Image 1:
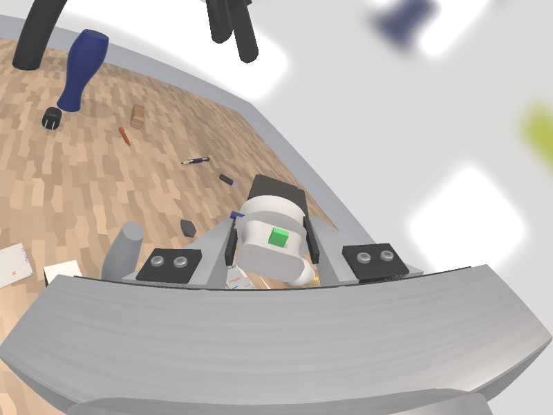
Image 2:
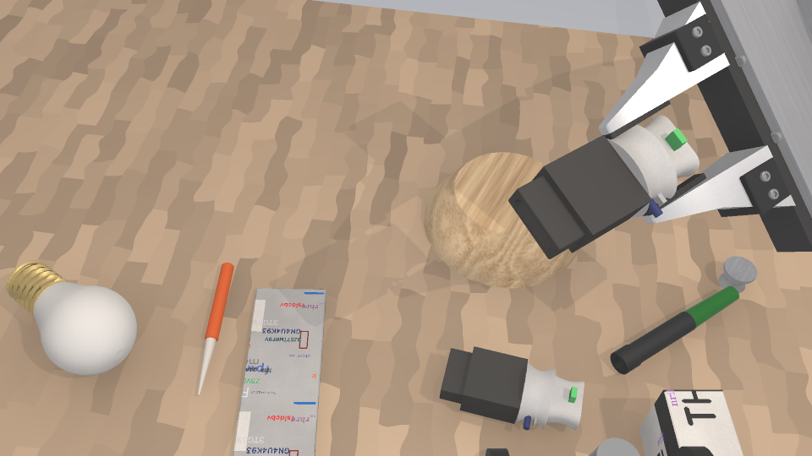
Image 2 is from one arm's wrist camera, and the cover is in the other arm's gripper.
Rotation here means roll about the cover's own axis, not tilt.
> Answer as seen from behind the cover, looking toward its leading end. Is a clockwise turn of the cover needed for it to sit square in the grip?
no

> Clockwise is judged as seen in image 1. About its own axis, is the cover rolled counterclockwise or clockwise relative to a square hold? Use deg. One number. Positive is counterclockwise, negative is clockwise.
-20
